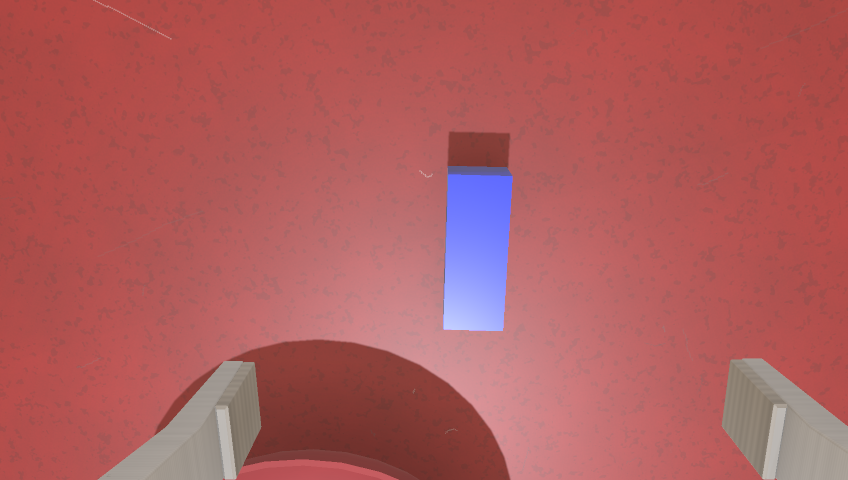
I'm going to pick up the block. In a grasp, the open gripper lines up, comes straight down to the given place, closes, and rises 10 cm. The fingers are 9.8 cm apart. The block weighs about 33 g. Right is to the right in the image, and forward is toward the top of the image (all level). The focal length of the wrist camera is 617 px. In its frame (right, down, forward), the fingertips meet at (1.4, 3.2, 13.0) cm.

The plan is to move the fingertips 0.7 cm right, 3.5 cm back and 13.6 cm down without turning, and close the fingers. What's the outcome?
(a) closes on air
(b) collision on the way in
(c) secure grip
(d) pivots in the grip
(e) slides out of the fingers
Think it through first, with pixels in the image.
Open fingertips: (366, 305) and (590, 303)
Their height above the table: 1.2 cm
Way in: clear.
The fingers overlap it by 1.0 cm from their tips.
Width at the pads: 2.4 cm
Once gripped, the pads press on it head-on.
Weight: about 33 g
Center of mass: (475, 248), 2.7 cm horizontally from the middle of where it's gripped
The pads can hold that.
Answer: c
